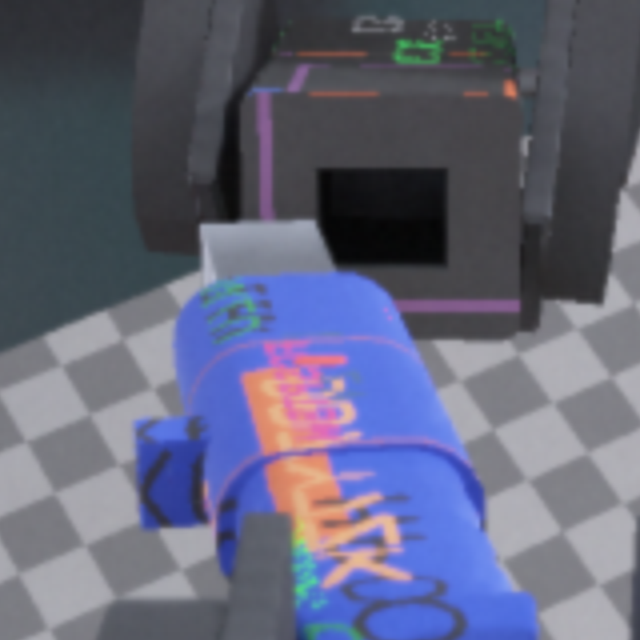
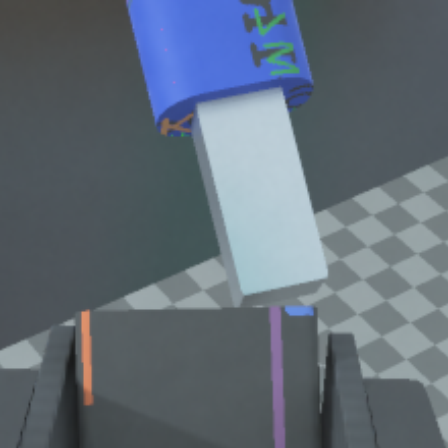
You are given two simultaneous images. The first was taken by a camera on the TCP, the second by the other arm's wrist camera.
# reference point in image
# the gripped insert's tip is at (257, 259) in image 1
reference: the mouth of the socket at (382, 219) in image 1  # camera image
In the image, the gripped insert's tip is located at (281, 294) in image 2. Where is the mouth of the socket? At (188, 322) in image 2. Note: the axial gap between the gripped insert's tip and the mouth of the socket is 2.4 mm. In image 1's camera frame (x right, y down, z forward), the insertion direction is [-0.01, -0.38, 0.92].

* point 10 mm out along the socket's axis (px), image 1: (376, 251)
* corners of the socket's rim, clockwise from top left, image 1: (317, 170), (446, 171), (445, 267), (319, 265)
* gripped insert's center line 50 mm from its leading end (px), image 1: (377, 601)
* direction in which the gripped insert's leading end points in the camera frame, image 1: [-0.20, -0.47, 0.86]
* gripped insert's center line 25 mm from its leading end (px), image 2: (210, 8)
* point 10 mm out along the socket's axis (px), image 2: (184, 197)
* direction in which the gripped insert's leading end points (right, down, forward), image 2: [0.23, 0.97, -0.09]
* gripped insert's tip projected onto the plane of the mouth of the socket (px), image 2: (282, 324)
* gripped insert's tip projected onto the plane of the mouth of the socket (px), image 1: (260, 251)
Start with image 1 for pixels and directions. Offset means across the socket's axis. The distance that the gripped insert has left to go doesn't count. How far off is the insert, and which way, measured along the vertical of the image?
2.1 mm toward the bottom
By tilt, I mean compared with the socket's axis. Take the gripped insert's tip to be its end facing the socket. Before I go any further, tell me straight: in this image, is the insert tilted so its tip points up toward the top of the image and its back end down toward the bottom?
Yes
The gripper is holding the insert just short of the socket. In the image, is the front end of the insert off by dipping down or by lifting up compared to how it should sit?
up
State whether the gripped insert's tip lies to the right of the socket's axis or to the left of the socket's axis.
left
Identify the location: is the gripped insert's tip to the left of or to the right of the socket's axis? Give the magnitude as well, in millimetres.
left, 7.9 mm
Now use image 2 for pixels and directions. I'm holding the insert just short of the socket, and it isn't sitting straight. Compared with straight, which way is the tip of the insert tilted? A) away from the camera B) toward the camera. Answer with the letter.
B
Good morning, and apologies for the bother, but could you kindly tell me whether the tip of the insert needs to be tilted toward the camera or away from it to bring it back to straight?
Away
